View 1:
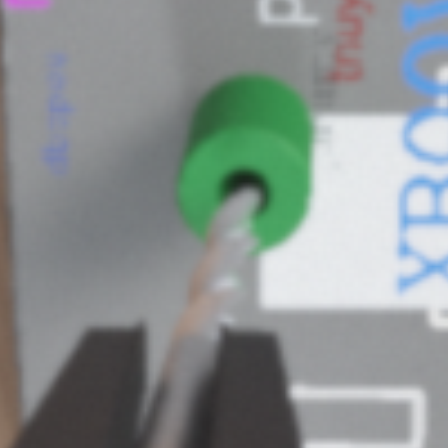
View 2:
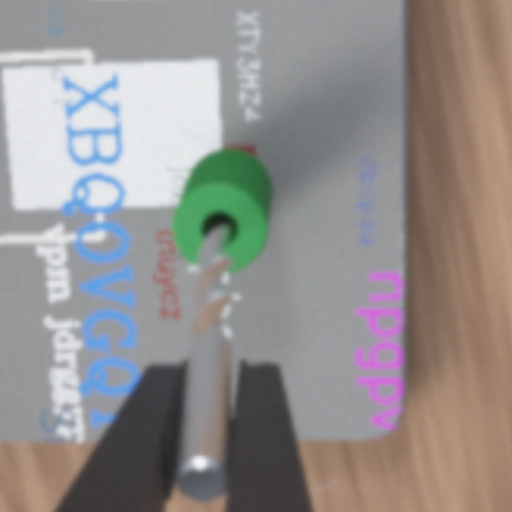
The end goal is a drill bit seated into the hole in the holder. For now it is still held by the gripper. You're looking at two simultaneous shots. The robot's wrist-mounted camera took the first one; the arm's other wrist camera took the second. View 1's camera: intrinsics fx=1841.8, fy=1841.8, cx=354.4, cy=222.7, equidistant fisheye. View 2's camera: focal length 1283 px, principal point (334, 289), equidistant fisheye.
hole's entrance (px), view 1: (244, 193)
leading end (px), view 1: (241, 209)
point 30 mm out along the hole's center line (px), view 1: (228, 314)
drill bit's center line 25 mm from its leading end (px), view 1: (213, 305)
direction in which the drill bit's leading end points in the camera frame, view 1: [0.04, -0.34, 0.94]
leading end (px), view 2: (217, 239)
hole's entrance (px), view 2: (219, 229)
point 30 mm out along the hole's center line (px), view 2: (201, 307)
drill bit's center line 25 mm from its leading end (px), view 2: (213, 310)
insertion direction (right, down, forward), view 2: [-0.01, -0.36, 0.93]
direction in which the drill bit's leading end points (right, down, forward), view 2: [-0.06, -0.39, 0.92]
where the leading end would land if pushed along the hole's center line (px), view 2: (220, 229)
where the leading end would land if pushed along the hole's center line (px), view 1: (243, 193)
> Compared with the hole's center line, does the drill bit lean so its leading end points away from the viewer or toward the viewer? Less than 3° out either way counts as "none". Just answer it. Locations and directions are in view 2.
none
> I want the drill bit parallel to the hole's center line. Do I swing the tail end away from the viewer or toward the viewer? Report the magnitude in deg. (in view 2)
0.6° toward
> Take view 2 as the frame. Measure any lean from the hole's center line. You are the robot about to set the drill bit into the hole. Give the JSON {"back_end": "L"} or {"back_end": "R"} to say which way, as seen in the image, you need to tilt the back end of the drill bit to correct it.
{"back_end": "L"}
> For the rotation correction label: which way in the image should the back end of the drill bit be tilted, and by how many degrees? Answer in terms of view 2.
Left, 3.2°
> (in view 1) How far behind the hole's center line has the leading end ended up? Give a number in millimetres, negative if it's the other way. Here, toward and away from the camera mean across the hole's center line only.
0
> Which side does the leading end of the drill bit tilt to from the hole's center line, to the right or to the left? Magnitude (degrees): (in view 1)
3.1° right
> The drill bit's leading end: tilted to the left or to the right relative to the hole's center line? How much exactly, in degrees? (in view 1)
3.1° right
